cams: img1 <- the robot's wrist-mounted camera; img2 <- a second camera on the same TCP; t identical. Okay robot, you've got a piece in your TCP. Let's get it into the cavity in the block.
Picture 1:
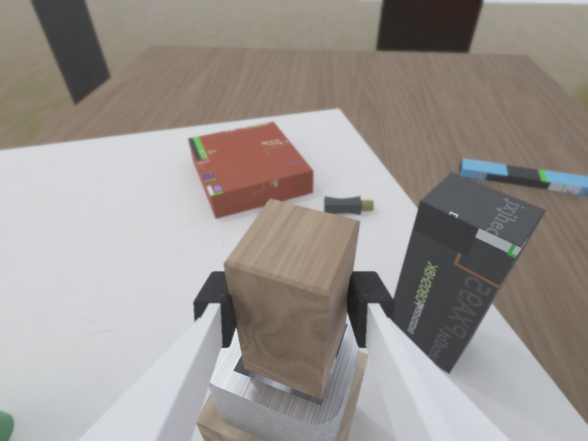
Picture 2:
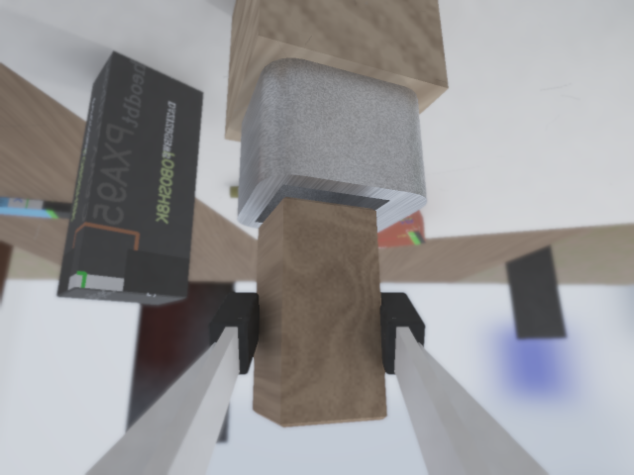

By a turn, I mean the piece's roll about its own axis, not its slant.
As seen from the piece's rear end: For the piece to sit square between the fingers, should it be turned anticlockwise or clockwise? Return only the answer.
anticlockwise
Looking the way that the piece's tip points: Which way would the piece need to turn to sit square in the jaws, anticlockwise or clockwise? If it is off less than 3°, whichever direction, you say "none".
anticlockwise
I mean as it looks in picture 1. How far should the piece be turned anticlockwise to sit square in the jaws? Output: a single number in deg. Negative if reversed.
22
